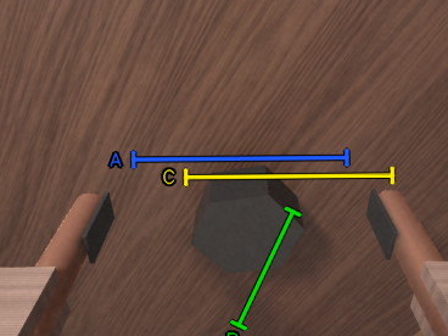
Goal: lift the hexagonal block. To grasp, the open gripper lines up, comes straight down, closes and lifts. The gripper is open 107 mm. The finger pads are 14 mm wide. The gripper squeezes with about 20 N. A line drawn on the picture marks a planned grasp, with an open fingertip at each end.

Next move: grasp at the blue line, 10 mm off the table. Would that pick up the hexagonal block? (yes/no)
no
